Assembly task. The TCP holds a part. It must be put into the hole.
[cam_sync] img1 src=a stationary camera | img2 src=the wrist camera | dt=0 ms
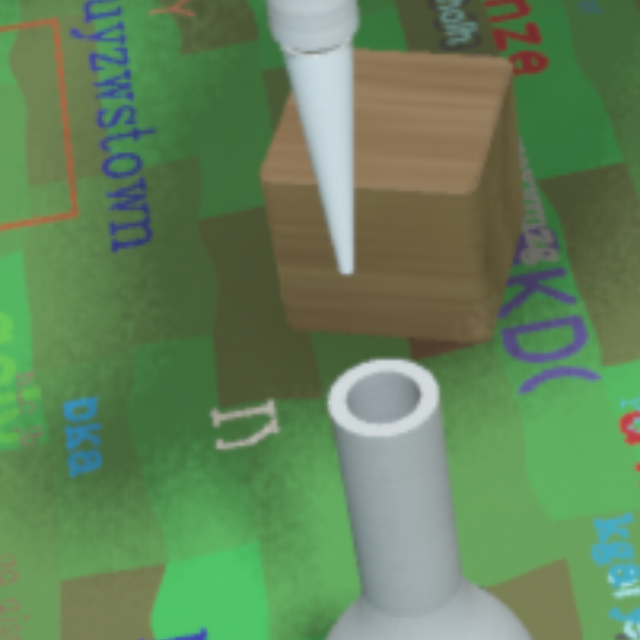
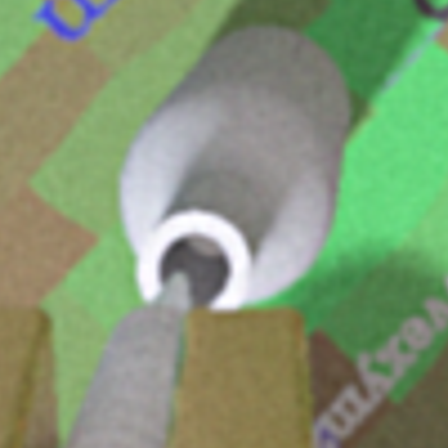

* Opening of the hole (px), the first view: (383, 397)
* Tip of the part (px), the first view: (346, 269)
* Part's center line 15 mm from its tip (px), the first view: (328, 127)
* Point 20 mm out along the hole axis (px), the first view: (357, 226)
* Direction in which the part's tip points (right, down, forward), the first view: [0.04, 0.70, 0.71]
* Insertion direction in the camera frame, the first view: [0.06, 0.68, 0.73]
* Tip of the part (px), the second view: (179, 279)
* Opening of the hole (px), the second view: (194, 270)
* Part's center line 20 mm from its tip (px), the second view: (160, 338)
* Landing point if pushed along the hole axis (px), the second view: (195, 246)
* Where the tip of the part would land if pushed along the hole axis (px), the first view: (365, 388)
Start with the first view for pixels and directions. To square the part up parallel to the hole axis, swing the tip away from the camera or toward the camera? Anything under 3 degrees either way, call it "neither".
neither
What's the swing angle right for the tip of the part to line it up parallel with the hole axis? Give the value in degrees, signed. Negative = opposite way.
1.3
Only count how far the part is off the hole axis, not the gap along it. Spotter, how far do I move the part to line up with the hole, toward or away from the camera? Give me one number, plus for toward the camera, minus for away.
+1.5 mm
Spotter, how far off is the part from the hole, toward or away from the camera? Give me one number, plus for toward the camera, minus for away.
-1.5 mm
